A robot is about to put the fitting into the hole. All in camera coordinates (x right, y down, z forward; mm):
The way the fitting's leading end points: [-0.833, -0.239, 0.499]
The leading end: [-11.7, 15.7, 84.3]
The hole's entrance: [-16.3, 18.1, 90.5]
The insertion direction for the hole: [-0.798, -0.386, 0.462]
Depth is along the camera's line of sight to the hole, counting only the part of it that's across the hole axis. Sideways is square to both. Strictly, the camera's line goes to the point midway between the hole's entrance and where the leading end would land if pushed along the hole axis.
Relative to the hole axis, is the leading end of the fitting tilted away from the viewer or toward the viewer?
away
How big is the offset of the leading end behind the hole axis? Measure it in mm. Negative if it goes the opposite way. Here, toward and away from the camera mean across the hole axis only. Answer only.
-5
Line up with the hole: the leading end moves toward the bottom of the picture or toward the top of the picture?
down
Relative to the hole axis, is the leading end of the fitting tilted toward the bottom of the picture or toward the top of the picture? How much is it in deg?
7.4 degrees down
